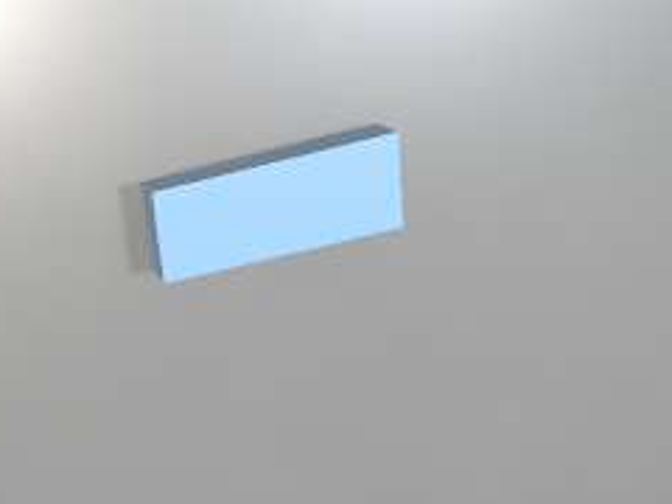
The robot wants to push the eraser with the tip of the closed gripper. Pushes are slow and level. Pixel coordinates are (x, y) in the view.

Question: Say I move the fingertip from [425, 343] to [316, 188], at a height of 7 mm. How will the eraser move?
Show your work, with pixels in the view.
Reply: In the view, it goes mostly up.
The center of mass is at [269, 204].
The push's line passes right of the center of mass.
Pushing up, right of the center of mass, turns it counterclockwise.
Answer: It slides, and turns counterclockwise by about 35° (seen from above).
